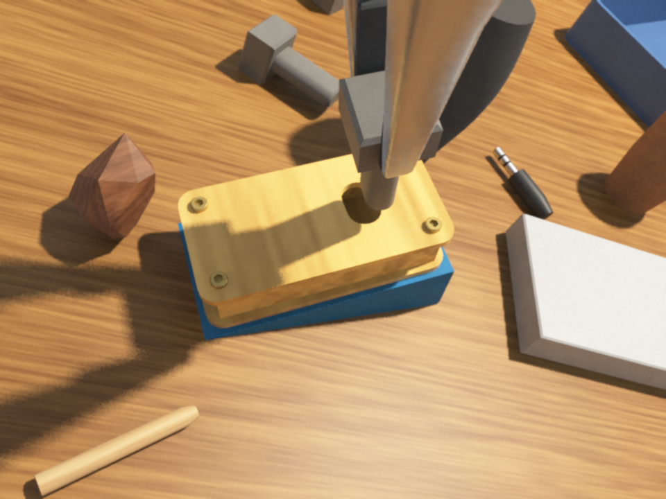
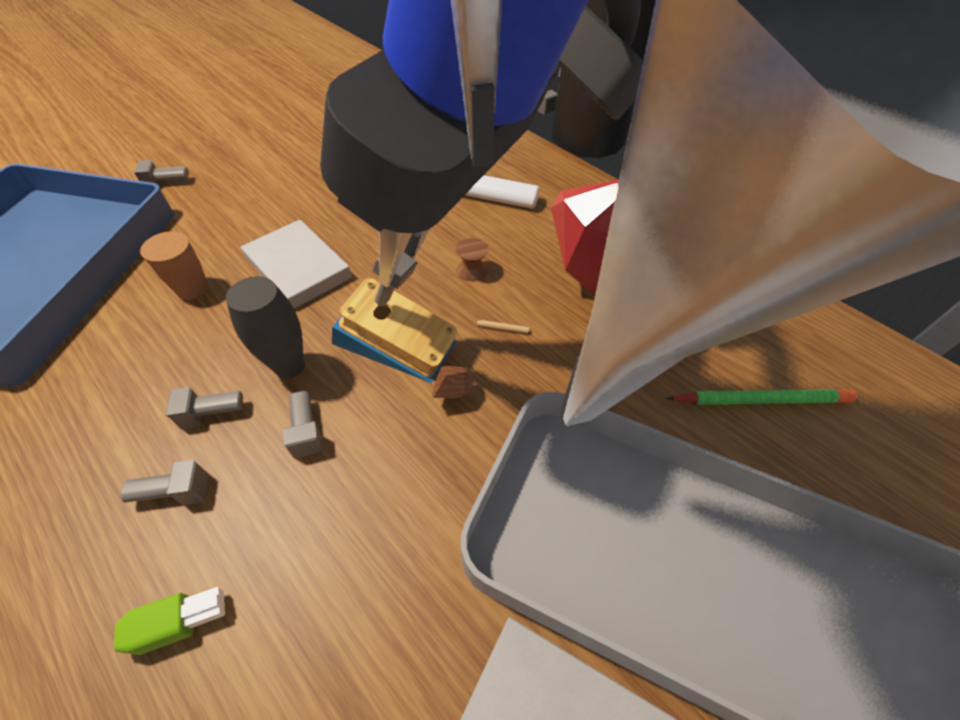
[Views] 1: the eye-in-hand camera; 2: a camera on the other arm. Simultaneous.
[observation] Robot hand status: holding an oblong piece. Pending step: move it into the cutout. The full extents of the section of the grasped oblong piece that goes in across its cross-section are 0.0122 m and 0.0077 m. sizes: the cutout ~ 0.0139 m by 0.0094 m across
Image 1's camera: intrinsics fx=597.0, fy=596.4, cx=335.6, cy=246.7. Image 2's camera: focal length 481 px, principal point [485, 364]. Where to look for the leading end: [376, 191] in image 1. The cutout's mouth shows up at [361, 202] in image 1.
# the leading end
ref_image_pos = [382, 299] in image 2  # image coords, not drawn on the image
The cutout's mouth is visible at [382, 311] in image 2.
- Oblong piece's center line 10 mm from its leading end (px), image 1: [379, 171]
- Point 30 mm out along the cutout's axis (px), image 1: [373, 127]
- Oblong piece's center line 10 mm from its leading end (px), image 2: [386, 289]
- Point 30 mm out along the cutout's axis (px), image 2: [388, 282]
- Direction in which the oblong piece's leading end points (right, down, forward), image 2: [-0.40, 0.48, 0.78]
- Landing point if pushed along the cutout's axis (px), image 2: [380, 306]
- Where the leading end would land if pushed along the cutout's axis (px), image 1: [373, 208]

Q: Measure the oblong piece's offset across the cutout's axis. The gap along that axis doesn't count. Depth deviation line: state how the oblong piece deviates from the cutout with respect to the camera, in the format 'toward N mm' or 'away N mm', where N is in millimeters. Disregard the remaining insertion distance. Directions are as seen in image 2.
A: away 3.3 mm

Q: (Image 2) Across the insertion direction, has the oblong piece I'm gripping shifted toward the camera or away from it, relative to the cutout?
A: It has shifted away from the camera.

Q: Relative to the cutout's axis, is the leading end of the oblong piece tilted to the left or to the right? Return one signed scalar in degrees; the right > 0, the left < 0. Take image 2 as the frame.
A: -6.1

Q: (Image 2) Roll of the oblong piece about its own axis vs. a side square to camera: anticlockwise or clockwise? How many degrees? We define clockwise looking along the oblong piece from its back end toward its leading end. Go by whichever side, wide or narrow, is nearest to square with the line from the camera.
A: 17.6 degrees clockwise

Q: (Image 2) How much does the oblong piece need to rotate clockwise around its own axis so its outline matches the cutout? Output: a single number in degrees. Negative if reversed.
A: -4.2

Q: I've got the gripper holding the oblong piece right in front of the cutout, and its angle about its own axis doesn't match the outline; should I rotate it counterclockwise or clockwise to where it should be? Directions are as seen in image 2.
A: Rotate it 4.2° counterclockwise.

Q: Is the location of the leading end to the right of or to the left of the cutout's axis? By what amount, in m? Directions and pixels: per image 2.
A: 0.0015 m left

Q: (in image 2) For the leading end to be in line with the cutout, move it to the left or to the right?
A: Right

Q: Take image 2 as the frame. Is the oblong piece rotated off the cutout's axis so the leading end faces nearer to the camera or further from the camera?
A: Nearer
